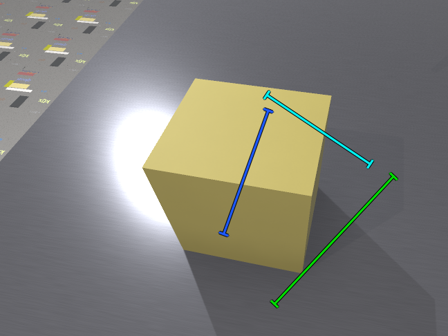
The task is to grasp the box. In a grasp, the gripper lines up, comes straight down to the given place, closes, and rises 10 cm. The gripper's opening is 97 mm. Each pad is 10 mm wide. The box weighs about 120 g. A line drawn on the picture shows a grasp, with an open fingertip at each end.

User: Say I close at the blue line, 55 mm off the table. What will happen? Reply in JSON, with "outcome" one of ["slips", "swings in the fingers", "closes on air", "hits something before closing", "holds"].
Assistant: {"outcome": "holds"}
